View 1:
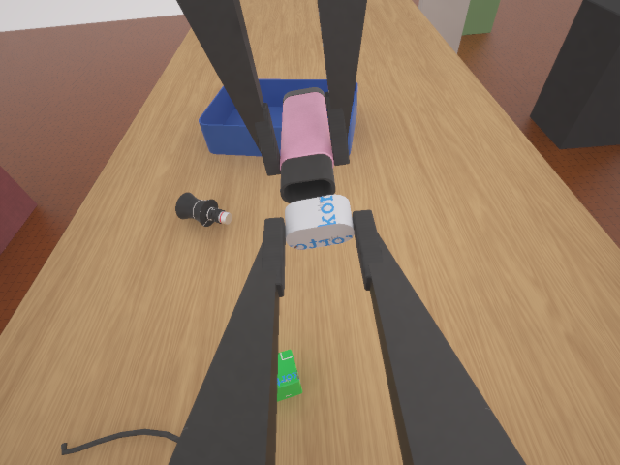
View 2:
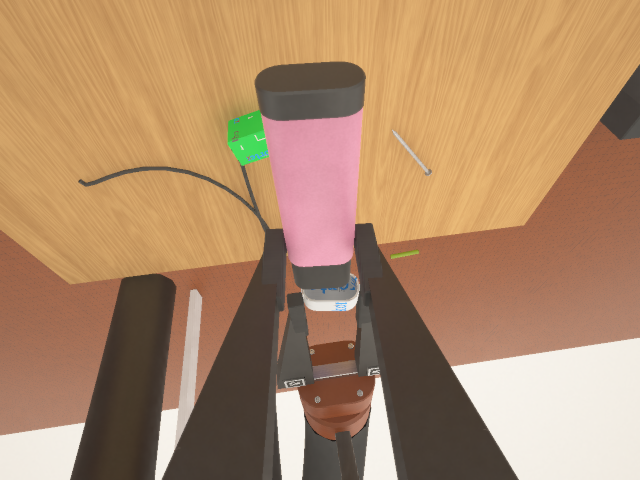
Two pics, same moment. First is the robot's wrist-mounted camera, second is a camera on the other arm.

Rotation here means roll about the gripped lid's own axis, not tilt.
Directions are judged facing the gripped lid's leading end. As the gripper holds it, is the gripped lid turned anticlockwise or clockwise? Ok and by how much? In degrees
clockwise, 9°
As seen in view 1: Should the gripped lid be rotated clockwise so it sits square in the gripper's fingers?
yes
